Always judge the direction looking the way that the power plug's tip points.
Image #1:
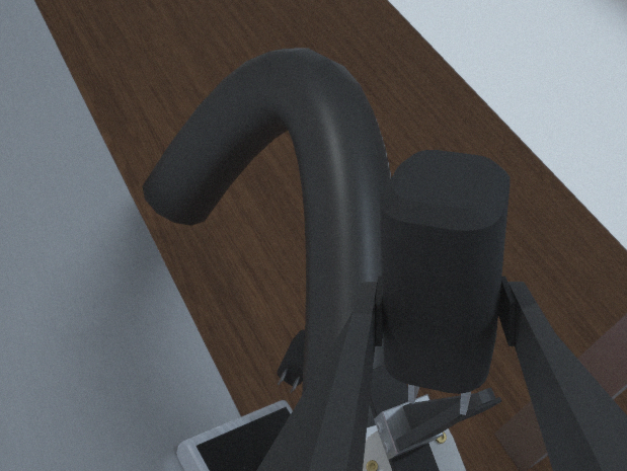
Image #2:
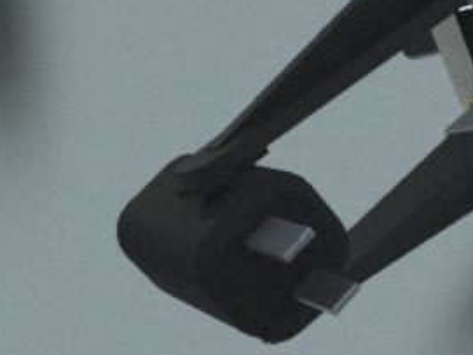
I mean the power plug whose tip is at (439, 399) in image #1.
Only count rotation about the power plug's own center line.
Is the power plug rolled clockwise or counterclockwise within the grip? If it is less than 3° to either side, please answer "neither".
Clockwise
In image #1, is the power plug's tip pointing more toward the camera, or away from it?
Away
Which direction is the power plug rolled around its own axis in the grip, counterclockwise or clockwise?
Clockwise
